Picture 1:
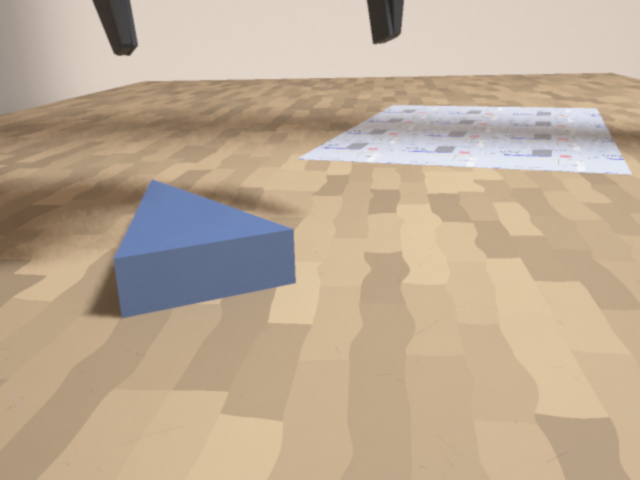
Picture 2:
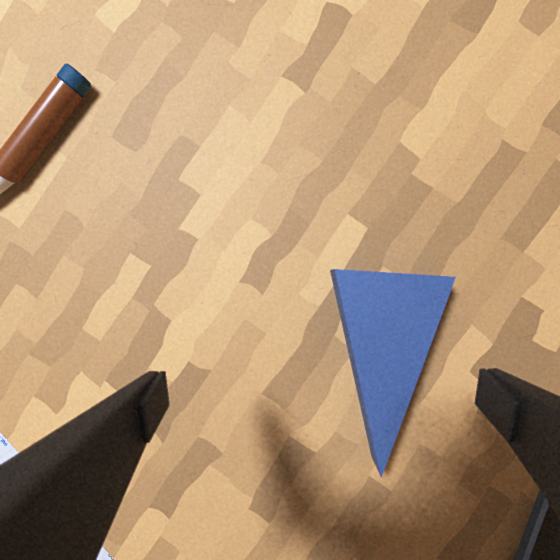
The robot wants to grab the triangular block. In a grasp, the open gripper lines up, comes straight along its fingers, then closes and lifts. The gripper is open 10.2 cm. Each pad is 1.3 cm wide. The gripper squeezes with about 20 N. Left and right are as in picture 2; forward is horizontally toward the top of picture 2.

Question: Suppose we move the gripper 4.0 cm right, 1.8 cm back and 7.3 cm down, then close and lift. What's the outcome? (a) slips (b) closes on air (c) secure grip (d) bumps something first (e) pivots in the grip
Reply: c

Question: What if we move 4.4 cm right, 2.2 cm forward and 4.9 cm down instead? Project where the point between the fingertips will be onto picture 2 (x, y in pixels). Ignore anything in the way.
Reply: (405, 307)

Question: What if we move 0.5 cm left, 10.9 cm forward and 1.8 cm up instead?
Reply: (307, 16)
